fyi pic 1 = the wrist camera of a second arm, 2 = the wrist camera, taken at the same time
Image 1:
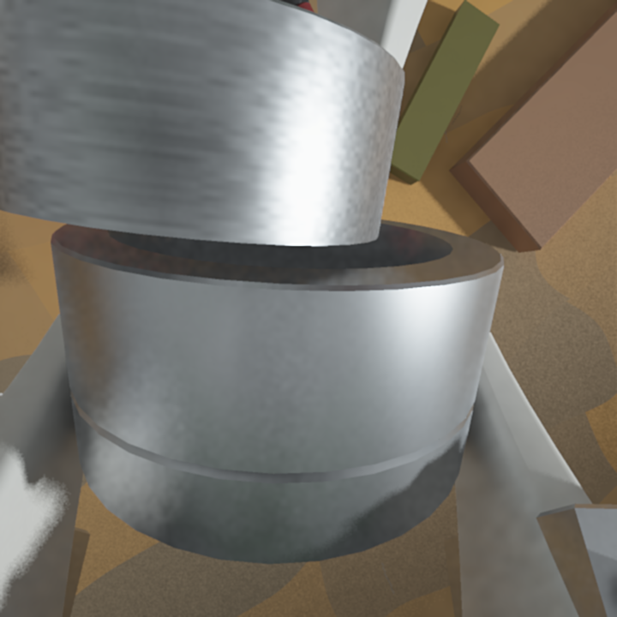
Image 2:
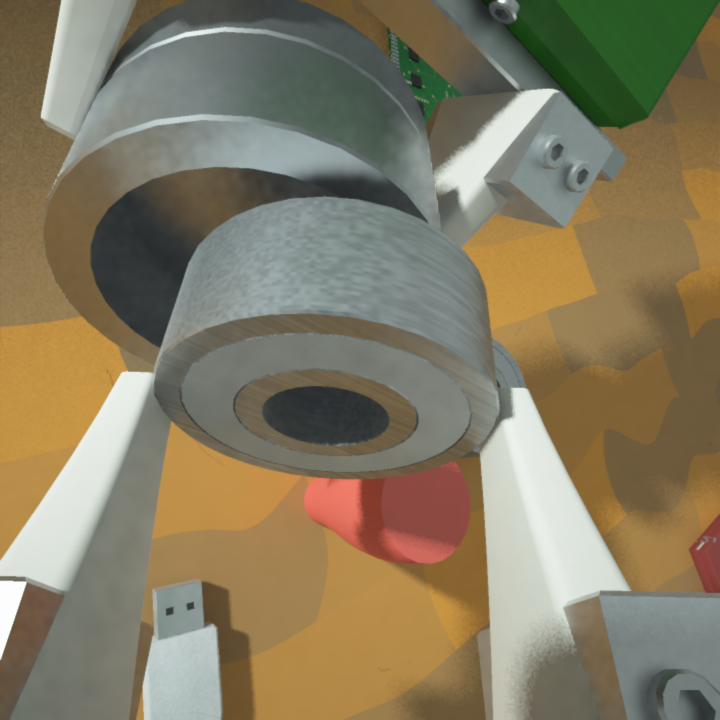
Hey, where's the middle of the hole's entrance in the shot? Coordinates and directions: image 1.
[283, 230]

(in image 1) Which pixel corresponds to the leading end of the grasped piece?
[198, 211]

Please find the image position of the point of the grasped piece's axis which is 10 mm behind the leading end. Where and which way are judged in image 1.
[202, 128]

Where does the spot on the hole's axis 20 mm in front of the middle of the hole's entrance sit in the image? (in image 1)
[290, 77]

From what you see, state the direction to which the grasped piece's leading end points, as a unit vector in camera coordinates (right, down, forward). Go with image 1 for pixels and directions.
[-0.12, 0.95, 0.29]

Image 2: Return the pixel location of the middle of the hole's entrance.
[254, 298]

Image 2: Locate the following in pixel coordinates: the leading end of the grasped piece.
[335, 319]

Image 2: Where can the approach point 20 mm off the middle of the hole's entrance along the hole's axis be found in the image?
[240, 411]

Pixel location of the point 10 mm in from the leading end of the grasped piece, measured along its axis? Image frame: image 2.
[330, 372]

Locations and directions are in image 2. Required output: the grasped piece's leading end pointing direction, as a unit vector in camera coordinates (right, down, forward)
[0.06, -0.83, 0.55]

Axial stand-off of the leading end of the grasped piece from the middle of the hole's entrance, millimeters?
2.8 mm

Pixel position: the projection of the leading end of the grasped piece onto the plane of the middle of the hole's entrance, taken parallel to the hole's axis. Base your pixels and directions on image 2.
[336, 305]

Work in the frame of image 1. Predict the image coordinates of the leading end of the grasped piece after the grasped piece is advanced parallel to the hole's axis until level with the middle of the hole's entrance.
[198, 233]

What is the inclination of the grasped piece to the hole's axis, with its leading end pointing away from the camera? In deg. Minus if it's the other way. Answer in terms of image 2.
0.3

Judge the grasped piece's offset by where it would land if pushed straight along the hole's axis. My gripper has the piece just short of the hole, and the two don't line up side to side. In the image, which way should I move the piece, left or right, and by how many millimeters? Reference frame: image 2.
Left, 12.8 mm

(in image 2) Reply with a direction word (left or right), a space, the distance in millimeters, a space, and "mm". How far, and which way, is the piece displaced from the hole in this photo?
right 12.8 mm

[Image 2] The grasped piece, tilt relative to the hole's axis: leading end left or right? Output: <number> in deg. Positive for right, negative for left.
4.0

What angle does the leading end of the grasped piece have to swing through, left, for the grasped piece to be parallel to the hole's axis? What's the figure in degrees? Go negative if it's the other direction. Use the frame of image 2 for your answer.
4.0
